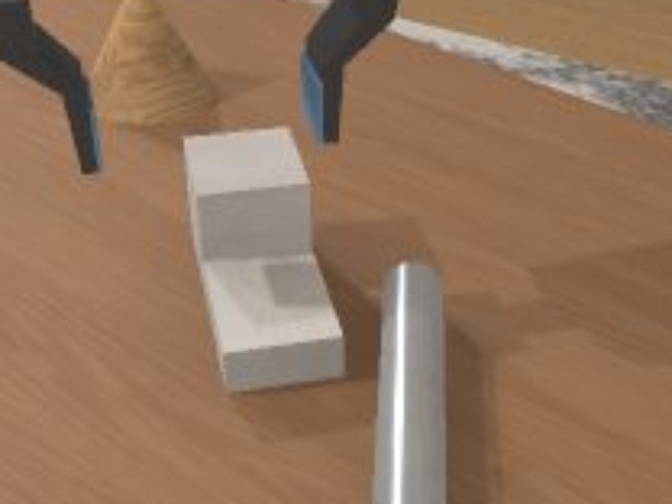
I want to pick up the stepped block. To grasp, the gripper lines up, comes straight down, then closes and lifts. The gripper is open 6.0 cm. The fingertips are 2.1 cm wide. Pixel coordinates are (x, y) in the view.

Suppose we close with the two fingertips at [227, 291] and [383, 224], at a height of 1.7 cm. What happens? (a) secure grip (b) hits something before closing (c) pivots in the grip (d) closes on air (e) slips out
e
